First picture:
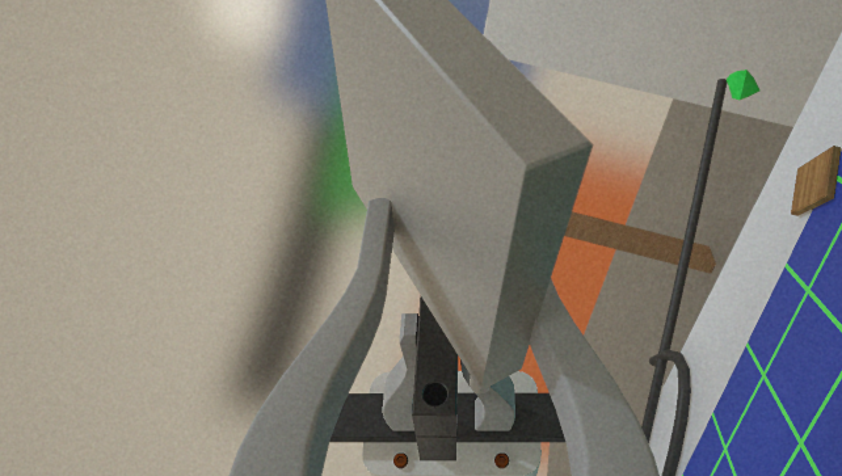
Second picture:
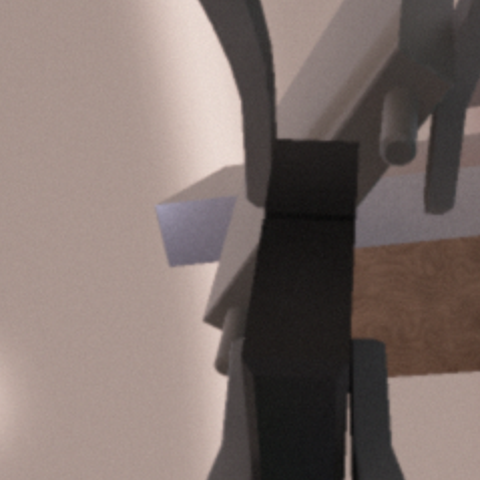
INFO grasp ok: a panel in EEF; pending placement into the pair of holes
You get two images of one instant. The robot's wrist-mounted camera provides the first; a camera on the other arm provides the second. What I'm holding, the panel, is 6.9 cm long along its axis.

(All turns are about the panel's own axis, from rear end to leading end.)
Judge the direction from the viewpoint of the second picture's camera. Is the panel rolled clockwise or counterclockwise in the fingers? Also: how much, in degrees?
31° clockwise
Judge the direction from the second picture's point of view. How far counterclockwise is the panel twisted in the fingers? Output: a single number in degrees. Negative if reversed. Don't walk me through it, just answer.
-31
